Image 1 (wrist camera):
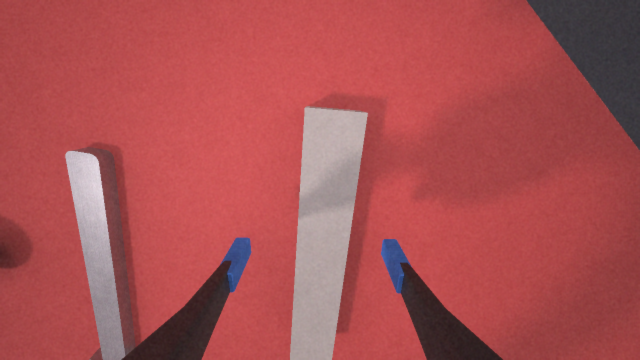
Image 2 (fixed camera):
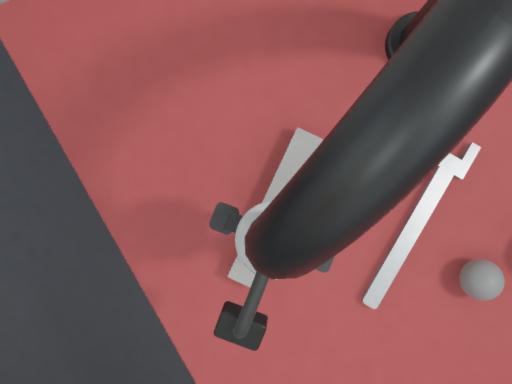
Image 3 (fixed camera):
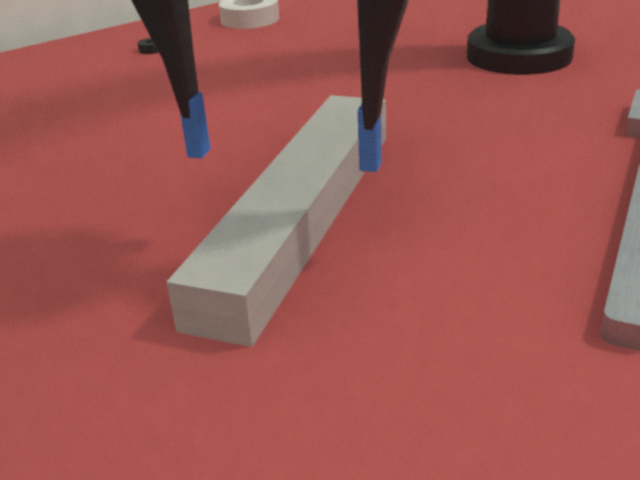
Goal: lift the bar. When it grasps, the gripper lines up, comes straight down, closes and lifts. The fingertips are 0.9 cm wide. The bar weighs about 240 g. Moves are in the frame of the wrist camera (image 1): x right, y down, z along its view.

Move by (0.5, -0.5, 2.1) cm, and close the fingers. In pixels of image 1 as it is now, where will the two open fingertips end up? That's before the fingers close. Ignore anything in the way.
(266, 231) and (380, 232)

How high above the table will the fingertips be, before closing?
3.3 cm

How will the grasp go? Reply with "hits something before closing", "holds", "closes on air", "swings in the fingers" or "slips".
closes on air

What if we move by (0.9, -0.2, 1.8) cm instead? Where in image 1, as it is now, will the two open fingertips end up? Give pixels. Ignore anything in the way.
(271, 235) and (387, 236)

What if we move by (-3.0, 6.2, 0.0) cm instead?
(204, 342) and (335, 342)

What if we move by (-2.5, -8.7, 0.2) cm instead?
(213, 110) and (342, 112)

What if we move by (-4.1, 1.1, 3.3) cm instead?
(210, 247) and (318, 248)

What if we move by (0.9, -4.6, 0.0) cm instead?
(265, 173) and (395, 175)

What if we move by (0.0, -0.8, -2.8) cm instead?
(234, 244) and (395, 246)

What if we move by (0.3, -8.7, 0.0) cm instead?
(256, 110) and (386, 112)
